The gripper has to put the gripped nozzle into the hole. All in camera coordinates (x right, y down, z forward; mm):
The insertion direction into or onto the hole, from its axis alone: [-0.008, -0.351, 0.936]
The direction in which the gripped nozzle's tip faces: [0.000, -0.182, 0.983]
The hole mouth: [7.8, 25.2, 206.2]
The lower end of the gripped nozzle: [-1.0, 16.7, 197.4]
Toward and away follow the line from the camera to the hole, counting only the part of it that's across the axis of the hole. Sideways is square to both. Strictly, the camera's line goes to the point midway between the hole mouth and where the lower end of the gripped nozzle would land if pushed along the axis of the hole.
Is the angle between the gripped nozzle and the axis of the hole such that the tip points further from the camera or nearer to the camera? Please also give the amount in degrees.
10° further

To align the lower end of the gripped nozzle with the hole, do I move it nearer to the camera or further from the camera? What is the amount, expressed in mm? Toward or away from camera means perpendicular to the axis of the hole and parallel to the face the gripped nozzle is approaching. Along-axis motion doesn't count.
11.5 mm further

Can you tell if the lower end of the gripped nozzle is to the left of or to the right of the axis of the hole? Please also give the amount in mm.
8.2 mm left
